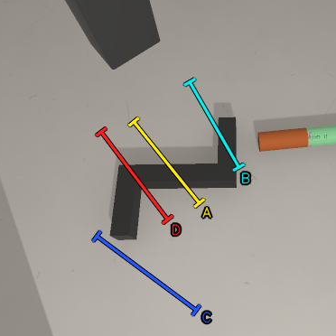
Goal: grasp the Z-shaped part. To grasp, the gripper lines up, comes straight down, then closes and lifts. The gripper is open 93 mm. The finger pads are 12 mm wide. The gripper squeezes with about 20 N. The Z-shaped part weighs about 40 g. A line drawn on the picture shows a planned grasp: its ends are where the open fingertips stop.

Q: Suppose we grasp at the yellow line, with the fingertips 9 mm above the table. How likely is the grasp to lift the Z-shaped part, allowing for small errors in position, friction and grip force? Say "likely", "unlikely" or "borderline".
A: likely
